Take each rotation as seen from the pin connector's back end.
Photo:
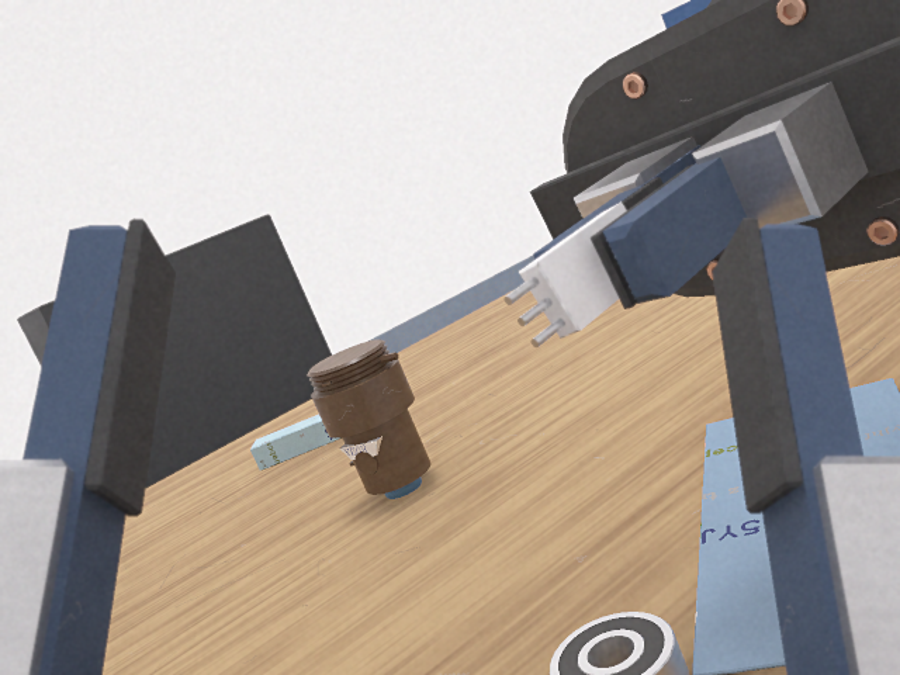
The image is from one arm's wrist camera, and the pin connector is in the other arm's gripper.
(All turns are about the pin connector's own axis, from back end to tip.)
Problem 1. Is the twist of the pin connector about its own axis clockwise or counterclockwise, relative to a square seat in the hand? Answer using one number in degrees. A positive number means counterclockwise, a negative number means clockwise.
-8

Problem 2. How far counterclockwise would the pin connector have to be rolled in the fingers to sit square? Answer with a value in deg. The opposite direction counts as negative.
8
